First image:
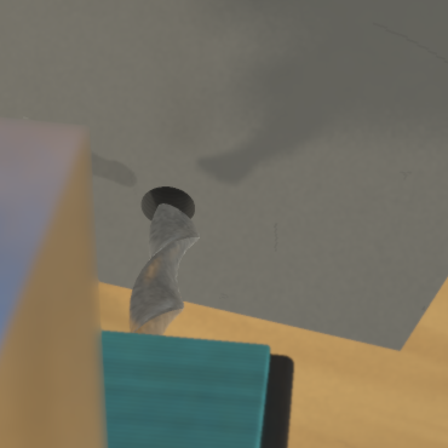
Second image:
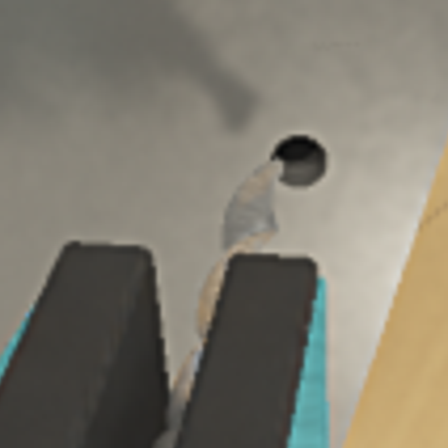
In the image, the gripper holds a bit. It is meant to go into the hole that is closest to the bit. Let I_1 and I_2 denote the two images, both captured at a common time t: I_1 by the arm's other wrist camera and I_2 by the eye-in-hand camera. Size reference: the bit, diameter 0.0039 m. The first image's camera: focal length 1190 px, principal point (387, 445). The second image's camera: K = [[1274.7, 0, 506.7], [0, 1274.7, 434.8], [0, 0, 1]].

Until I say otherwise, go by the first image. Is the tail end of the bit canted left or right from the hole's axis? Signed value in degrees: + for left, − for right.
5
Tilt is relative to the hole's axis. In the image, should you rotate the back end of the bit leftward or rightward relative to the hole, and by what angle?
Rightward, 5°
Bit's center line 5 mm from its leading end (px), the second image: (255, 213)
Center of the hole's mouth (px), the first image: (168, 206)
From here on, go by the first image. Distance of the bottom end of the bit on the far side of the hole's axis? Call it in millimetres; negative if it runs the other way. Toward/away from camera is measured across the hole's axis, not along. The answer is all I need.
-3.1
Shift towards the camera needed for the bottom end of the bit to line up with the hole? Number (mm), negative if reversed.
-3.1
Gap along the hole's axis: 4.7 mm
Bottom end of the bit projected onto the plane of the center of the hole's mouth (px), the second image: (259, 150)
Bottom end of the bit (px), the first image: (177, 220)
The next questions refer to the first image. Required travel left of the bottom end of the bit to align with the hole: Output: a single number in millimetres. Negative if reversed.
0.8
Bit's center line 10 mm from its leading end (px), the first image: (160, 291)
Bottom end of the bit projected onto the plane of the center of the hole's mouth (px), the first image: (180, 180)
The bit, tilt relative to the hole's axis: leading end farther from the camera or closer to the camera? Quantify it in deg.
12 deg farther
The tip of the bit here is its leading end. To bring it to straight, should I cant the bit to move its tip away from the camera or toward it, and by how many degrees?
Tip toward the camera, 12°
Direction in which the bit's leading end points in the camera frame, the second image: [-0.01, -0.65, 0.76]
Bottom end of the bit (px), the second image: (264, 177)
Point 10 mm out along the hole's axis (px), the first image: (161, 295)
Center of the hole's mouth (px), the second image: (299, 162)
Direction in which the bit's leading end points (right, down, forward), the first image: [-0.01, -0.65, 0.76]
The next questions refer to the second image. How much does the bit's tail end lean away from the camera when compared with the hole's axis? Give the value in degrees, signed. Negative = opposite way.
2
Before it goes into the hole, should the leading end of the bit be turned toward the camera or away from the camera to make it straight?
away
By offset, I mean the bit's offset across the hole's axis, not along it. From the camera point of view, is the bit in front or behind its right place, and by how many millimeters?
In front, 1.5 mm
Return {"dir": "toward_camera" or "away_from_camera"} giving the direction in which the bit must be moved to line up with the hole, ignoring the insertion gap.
{"dir": "away_from_camera"}
